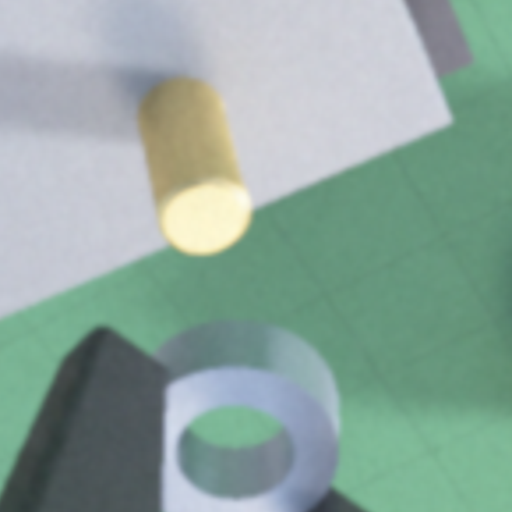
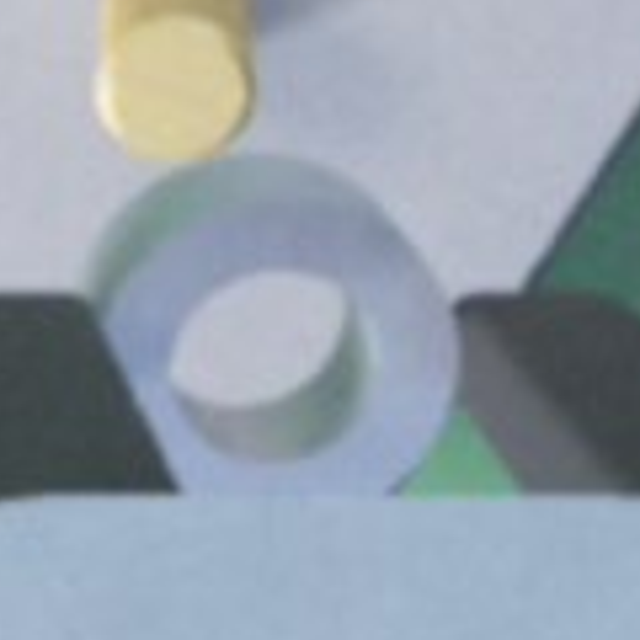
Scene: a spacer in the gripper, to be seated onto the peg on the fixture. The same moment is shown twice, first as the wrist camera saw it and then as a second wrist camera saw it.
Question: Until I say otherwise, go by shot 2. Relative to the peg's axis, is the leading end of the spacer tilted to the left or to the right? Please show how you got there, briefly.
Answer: Leading end at [243, 313]
10 mm back along its center line: [299, 408]
If it were straight, that would be at [248, 413]
The difference has a component of 51.0 px to the right
At about 27.01 px/mm, that's 51.0 / 27.01 = 1.9 mm
Its back end leans asin(1.9 / 10) = 11° that way, so its leading end points to the left
Answer: left
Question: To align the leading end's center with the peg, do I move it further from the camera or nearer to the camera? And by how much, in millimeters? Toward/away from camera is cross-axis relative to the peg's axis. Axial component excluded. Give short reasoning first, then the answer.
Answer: Shot 2: leading end at [243, 313], peg at [176, 93]
Shot 1: leading end at [235, 400], peg at [204, 219]
Let g be the gap along the axis, d the offset away from shot 2's camera, and s the offset to the right in shot 2
s ≈ 2.6 mm
In shot 2 it looks 9.1 mm out along the axis: 0.32 g + 0.95 d - 0.02 s = 9.1
In shot 1 it looks 12.8 mm out along the axis: 0.62 g - 0.53 d - 0.57 s = 12.8
Solving: g = 24.3 mm, d = 1.5 mm
Answer: nearer, 1.5 mm
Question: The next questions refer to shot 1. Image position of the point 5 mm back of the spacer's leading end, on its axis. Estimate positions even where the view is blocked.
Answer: [234, 444]
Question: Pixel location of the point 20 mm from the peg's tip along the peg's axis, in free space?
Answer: [242, 388]
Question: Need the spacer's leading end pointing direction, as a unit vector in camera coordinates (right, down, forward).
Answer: [0.00, -0.60, 0.80]
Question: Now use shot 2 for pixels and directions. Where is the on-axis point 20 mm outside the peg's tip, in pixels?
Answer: [176, 243]
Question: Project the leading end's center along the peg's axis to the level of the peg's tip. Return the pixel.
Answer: [232, 121]
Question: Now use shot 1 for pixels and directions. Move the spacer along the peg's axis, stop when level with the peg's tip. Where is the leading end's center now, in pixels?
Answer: [189, 192]
